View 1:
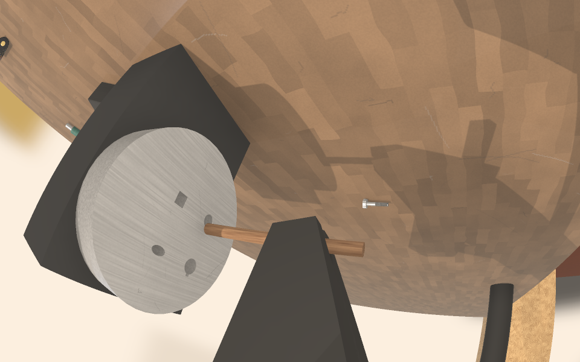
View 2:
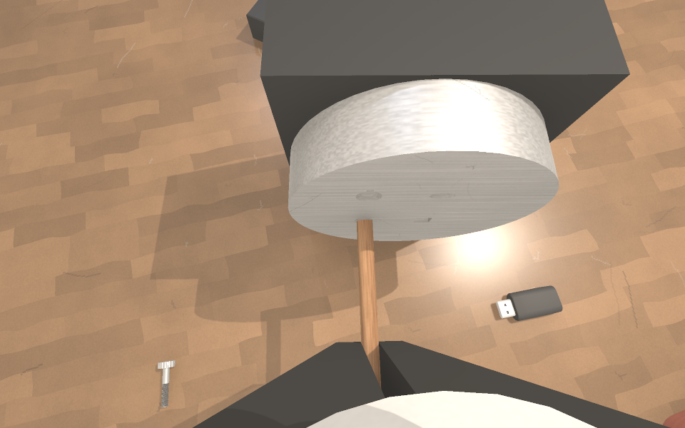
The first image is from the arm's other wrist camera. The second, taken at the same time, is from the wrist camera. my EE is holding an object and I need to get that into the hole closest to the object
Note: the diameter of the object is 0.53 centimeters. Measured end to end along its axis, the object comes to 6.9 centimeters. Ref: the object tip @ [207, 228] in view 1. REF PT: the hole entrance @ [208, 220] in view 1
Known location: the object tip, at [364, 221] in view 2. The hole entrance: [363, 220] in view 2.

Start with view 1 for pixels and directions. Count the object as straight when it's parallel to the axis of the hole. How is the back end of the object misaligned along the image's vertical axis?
Tilted up
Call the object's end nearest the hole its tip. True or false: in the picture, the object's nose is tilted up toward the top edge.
False
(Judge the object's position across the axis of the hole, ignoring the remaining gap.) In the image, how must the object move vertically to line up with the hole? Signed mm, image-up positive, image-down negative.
+4 mm
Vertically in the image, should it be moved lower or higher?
Higher
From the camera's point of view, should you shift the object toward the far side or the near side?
The far side
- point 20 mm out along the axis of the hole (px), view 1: [243, 228]
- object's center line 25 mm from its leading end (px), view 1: [253, 236]
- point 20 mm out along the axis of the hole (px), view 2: [365, 279]
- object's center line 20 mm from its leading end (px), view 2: [367, 283]
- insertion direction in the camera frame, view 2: [-0.01, -0.95, 0.31]
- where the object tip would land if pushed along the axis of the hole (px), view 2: [364, 217]
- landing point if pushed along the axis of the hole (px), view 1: [205, 228]
